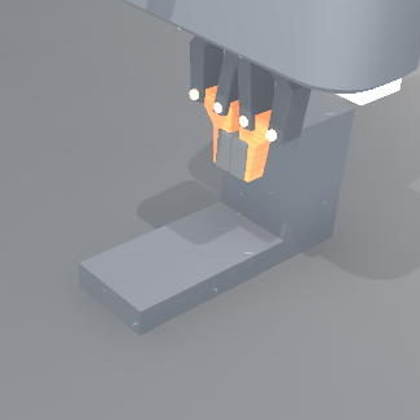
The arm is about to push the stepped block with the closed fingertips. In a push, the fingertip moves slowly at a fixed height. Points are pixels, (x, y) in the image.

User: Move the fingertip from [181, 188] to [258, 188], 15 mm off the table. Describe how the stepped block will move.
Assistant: It slides, and turns clockwise by about 25° (seen from above).
